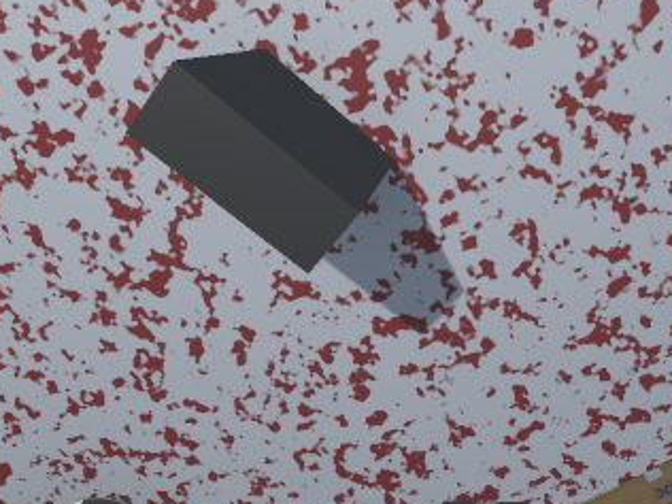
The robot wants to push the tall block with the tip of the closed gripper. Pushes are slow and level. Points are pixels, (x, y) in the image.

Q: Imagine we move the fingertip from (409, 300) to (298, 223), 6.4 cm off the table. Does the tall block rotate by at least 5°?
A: Yes.
